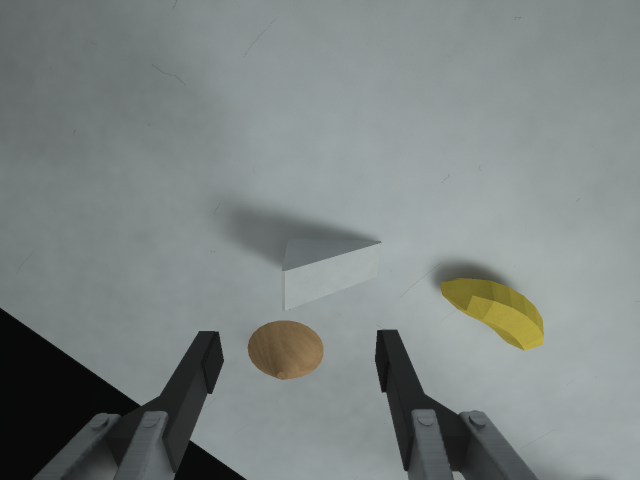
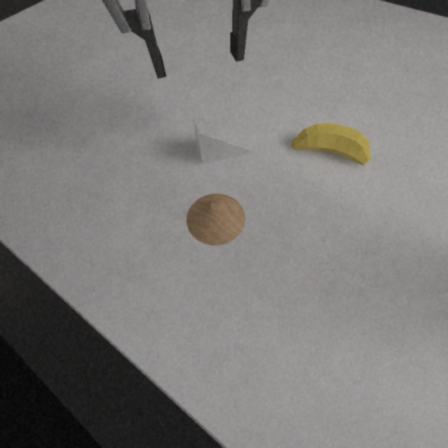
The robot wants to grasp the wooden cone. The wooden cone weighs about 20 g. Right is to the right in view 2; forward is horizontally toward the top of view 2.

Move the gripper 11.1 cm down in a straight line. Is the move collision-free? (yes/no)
no
